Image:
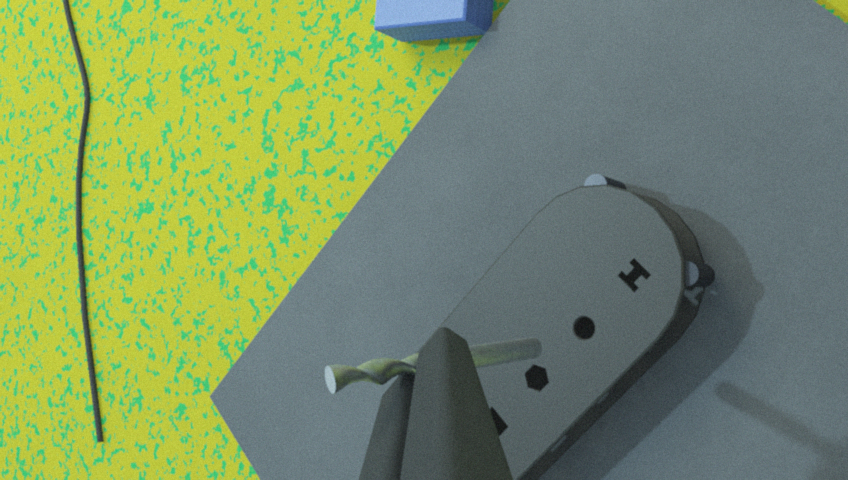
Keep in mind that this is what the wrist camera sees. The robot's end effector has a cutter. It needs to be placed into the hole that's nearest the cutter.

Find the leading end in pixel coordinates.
(533, 347)
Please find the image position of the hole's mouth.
(583, 328)
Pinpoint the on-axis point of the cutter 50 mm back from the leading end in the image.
(345, 377)
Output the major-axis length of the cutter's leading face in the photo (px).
21 px
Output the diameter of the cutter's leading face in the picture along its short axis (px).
18 px
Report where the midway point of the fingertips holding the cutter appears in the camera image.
(424, 365)
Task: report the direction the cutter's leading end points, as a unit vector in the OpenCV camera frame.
[0.63, 0.01, 0.77]
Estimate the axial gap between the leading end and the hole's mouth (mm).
21.4 mm
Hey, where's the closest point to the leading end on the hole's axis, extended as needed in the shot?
(537, 330)
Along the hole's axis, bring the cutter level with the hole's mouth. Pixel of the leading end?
(580, 343)
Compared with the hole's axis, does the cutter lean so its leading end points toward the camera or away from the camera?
toward
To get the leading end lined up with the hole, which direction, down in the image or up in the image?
up
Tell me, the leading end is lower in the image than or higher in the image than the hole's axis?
lower
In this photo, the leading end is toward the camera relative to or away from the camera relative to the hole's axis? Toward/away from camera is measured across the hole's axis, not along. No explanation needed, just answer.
away
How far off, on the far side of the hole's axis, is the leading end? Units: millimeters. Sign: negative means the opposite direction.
+1.0
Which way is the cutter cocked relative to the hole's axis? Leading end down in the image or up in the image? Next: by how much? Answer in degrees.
up, 2°
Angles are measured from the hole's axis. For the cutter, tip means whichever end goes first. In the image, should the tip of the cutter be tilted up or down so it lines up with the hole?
down
